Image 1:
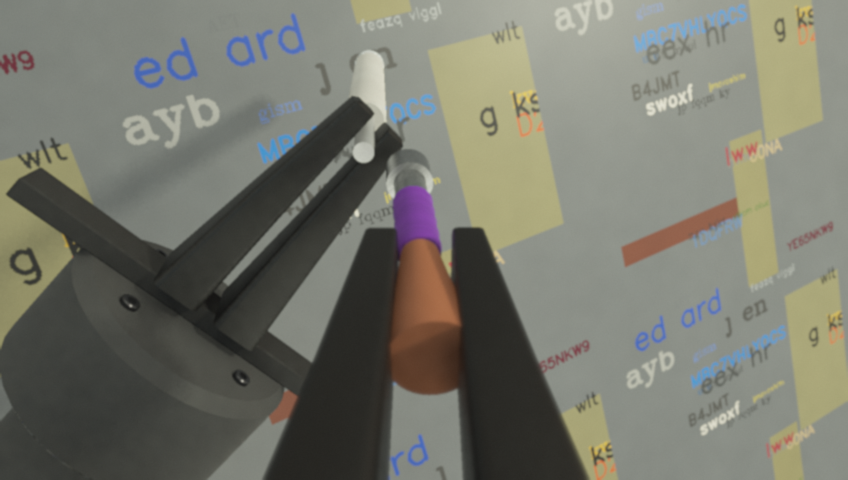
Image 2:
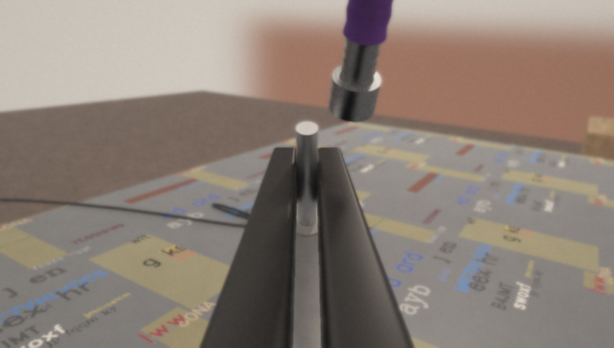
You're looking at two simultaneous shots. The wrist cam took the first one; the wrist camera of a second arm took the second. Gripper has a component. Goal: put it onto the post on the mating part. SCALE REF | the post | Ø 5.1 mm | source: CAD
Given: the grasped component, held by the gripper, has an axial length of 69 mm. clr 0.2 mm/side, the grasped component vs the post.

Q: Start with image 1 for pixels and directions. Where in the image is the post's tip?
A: (363, 152)

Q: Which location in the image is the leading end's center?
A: (407, 169)

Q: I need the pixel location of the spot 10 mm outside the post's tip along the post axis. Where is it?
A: (362, 165)

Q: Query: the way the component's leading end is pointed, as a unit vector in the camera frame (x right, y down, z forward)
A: [-0.08, -0.51, 0.86]

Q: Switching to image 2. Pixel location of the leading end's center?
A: (351, 108)

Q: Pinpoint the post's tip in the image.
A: (307, 127)

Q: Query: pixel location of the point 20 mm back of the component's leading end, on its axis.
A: (365, 27)

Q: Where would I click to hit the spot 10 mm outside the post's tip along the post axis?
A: (307, 89)

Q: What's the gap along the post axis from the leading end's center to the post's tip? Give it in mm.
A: 2.0 mm

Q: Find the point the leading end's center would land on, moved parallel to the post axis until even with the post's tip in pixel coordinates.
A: (350, 115)

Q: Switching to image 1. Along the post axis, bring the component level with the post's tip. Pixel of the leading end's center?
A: (407, 166)

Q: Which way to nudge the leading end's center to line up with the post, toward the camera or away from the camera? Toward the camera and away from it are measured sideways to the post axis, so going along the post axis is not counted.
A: Toward

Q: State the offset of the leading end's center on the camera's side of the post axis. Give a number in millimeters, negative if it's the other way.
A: -3.9

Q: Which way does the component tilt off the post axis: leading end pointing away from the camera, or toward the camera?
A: Toward

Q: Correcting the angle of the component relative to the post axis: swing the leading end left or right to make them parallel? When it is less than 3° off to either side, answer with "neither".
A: neither

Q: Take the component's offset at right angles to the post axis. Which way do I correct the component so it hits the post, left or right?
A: left

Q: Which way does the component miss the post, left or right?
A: right
